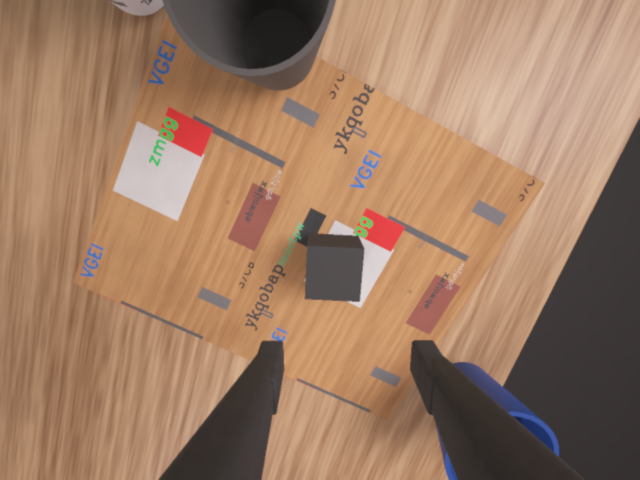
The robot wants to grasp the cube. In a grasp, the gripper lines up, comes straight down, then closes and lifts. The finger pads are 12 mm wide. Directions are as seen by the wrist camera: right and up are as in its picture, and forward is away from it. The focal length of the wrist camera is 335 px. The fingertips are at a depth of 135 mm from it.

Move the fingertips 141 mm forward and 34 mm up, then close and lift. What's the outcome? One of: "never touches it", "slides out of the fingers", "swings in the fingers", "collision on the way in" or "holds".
holds

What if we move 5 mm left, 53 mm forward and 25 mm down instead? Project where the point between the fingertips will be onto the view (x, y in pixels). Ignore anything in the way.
(331, 367)

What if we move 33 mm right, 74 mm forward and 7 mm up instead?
(389, 303)
